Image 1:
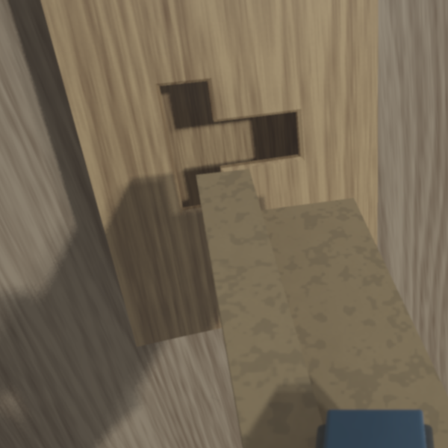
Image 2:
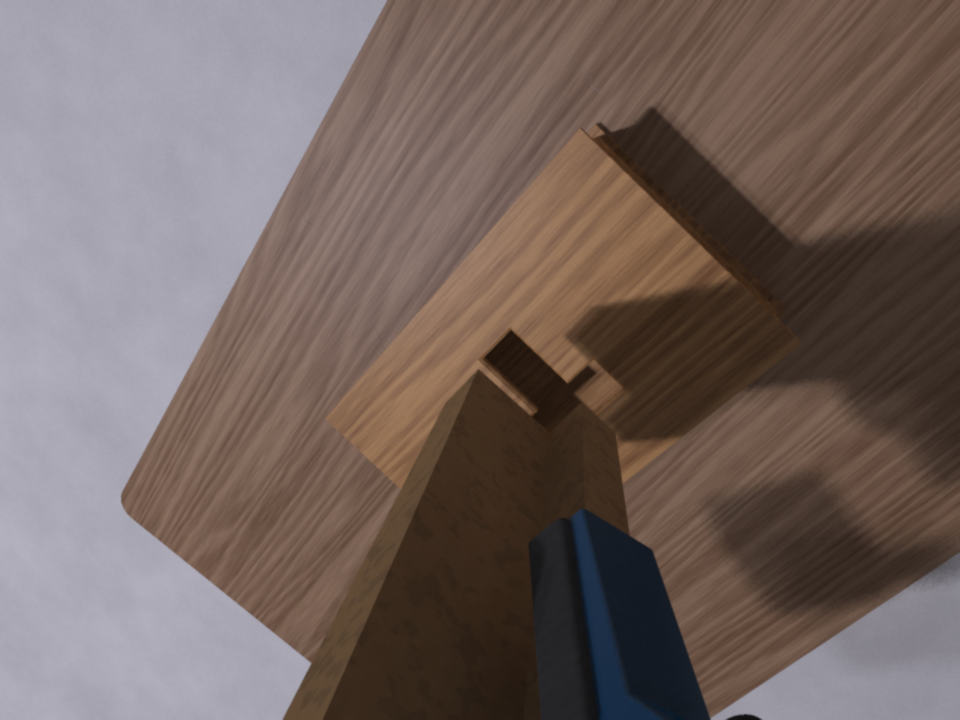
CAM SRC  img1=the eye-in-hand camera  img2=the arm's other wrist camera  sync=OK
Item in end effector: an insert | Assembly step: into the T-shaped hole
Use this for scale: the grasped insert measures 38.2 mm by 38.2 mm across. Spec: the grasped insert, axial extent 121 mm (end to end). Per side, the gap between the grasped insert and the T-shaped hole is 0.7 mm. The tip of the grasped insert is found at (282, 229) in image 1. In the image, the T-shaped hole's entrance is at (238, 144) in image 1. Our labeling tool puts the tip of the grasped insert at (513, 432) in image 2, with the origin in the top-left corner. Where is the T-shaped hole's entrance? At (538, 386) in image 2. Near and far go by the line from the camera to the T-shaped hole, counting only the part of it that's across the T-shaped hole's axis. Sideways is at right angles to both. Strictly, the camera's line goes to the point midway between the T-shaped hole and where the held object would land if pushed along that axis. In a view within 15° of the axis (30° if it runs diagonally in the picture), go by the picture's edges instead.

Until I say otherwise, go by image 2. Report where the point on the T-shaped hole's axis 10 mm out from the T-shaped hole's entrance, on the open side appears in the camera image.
(532, 397)
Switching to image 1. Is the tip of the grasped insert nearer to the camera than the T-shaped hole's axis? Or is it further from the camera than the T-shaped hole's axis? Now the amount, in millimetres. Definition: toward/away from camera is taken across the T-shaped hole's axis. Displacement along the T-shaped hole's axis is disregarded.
6.2 mm further
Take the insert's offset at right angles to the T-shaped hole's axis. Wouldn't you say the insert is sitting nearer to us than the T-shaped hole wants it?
No
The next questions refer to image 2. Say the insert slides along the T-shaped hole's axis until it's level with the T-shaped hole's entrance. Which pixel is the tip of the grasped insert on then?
(547, 371)
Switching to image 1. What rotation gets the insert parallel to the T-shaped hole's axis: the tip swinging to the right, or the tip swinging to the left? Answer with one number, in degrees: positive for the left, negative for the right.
6.7
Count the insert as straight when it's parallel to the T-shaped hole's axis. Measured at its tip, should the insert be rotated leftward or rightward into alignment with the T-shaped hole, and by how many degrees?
Leftward, 6.7°
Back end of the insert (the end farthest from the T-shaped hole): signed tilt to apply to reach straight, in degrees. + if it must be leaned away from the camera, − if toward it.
-6.8°
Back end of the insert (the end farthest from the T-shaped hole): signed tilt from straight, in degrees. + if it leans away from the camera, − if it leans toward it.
6.8°
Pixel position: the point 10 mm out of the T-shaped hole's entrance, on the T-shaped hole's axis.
(244, 156)
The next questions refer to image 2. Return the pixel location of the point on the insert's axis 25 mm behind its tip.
(505, 473)
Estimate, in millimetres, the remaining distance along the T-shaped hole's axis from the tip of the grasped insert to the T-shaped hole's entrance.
46.7 mm
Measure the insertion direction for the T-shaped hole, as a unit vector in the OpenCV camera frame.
[0.28, -0.34, 0.90]
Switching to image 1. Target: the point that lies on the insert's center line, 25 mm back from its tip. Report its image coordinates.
(302, 293)
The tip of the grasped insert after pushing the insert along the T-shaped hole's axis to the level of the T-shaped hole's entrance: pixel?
(245, 161)
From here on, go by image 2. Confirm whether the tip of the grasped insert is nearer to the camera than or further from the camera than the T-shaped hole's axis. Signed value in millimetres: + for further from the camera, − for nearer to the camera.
-6.2
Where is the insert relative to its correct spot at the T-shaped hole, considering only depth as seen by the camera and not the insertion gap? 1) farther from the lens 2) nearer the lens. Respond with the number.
2
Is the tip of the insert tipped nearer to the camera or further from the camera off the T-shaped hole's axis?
Further
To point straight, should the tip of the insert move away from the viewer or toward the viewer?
toward
